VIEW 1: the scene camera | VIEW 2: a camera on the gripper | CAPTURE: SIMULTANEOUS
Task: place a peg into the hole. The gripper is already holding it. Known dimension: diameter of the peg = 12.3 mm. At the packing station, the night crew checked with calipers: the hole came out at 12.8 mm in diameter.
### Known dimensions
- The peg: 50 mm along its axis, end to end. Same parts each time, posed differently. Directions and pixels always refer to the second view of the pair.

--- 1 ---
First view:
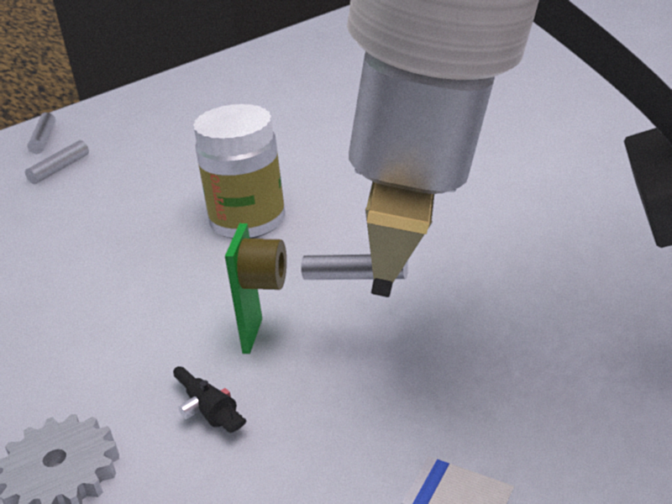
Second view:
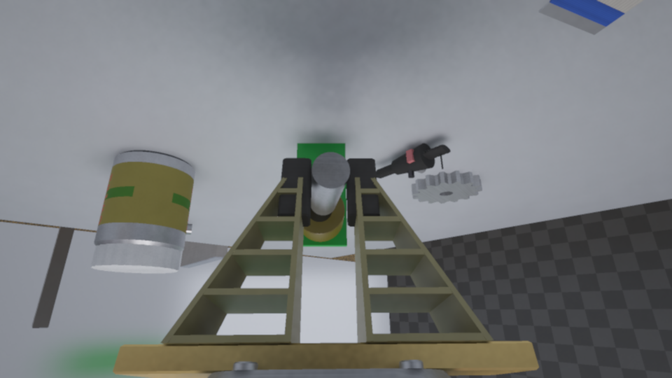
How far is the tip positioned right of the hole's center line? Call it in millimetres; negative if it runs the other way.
1.9
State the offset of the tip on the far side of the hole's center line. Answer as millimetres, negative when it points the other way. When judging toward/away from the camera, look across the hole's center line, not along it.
-0.2
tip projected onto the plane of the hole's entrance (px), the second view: (323, 209)

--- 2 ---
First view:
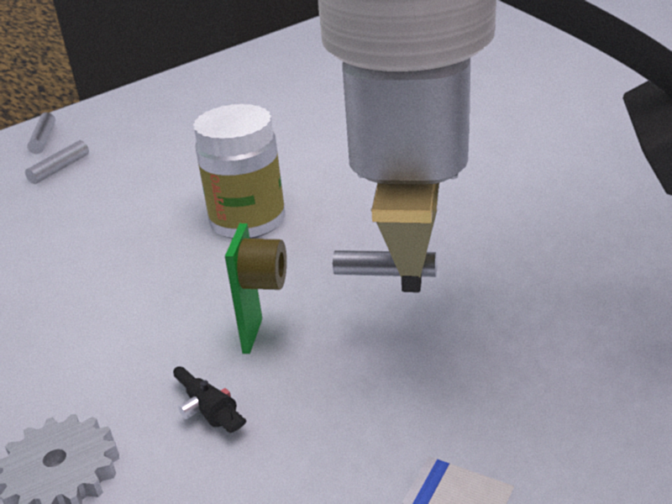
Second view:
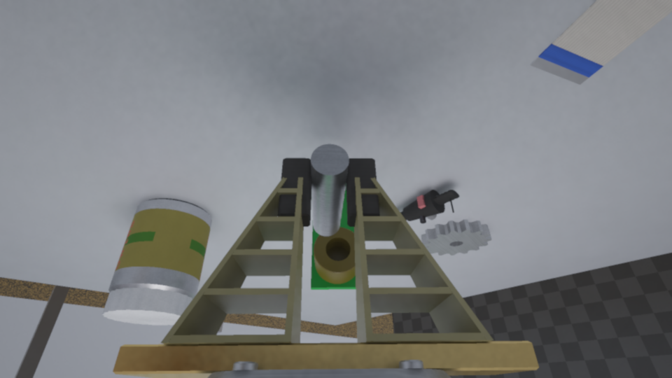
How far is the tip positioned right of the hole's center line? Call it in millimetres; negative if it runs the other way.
-5.9
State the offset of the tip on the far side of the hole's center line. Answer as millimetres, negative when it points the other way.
1.7
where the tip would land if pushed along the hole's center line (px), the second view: (326, 245)
